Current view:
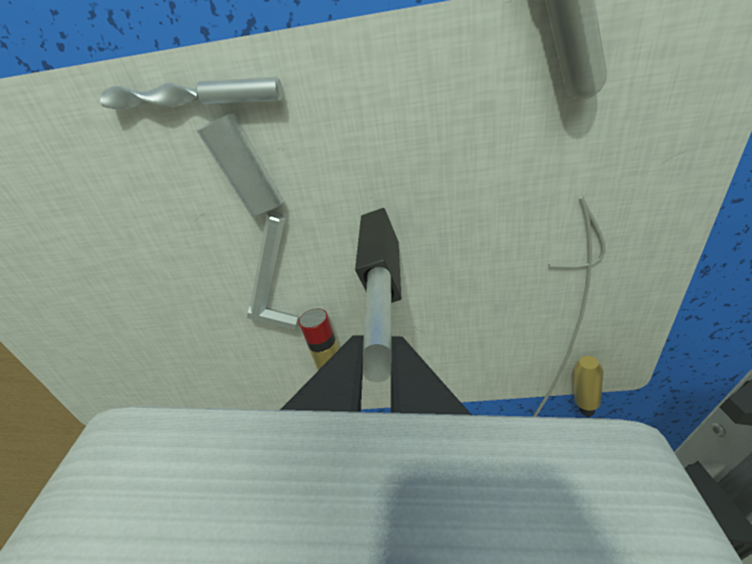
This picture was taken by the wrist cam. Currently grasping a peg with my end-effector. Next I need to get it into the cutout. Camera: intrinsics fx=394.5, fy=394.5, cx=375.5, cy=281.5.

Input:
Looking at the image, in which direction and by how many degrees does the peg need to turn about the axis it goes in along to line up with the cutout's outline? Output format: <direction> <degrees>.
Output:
counterclockwise 22
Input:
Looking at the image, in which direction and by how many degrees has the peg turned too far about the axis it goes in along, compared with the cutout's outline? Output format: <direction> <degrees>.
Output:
clockwise 22
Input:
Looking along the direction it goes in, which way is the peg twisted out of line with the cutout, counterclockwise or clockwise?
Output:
It's twisted 22° clockwise out of line.
